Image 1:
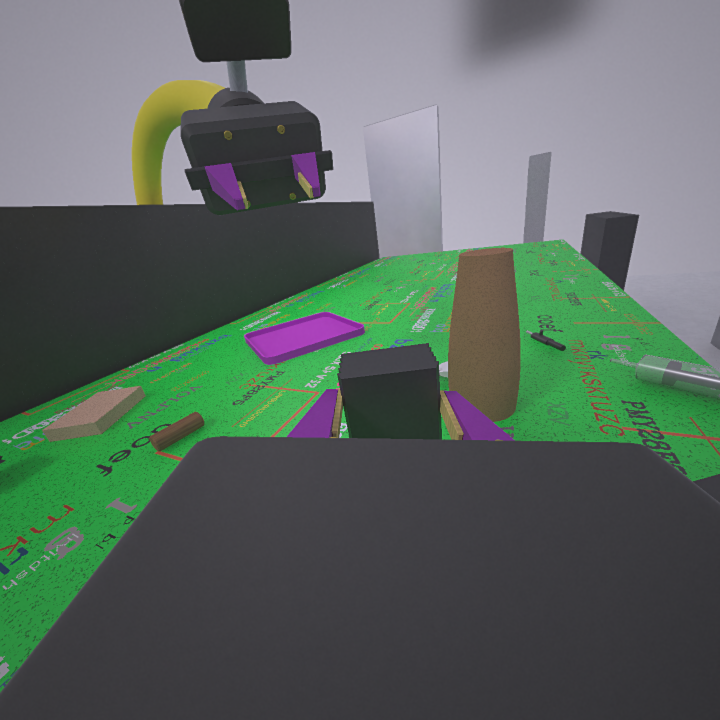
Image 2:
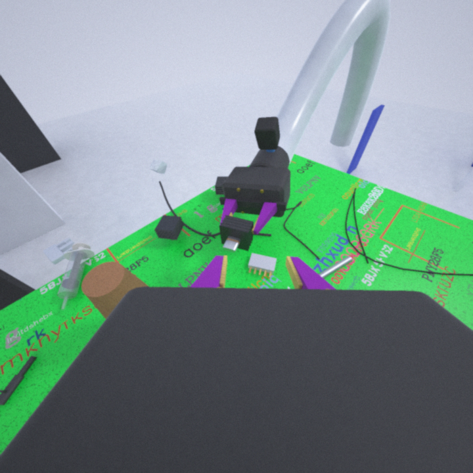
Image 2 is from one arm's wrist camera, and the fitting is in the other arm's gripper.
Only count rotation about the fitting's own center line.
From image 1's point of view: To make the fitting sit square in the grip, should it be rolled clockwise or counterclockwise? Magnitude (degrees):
8° clockwise
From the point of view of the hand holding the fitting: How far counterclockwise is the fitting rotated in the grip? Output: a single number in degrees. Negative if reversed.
8
